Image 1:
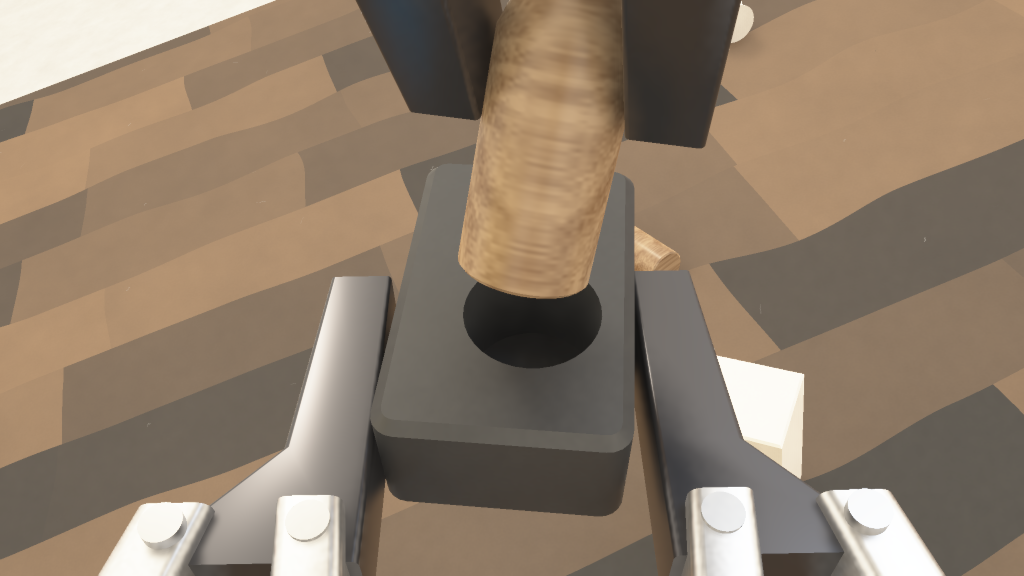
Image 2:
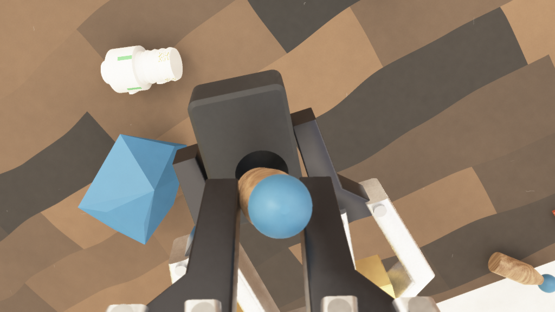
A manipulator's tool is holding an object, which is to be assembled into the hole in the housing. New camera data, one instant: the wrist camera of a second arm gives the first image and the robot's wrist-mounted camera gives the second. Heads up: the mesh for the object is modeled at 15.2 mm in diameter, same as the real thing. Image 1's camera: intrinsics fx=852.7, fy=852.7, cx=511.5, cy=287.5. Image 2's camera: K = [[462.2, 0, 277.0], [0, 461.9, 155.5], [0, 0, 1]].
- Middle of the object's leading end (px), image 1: [522, 271]
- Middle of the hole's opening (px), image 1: [532, 311]
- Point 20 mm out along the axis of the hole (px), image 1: [532, 190]
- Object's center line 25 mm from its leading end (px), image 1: [566, 50]
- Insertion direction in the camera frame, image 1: [0.02, 0.66, 0.75]
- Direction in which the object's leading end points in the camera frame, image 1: [-0.18, 0.90, 0.40]
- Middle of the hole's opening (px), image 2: [261, 174]
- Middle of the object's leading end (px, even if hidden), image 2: [260, 192]
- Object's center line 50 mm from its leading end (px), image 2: [284, 209]
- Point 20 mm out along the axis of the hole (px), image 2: [265, 208]
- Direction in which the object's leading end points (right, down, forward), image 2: [-0.13, 0.01, 0.99]
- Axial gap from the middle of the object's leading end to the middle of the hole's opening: 8.7 mm
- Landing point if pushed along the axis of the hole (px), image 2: [259, 178]
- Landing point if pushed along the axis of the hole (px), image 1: [523, 319]

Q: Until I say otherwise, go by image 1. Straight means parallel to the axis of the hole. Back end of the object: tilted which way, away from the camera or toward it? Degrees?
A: Away from the camera, 25°

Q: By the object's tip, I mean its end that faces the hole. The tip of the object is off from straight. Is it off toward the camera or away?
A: toward

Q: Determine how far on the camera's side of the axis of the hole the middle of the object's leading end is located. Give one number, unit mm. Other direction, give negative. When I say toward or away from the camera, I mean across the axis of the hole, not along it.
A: 1.2

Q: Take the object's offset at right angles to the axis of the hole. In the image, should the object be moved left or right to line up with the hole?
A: Right

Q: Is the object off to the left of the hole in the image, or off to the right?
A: It's off to the left.

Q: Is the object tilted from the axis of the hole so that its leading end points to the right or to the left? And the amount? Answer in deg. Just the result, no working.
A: Left, 11°

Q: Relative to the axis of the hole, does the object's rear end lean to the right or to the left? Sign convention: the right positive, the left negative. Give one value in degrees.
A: 11
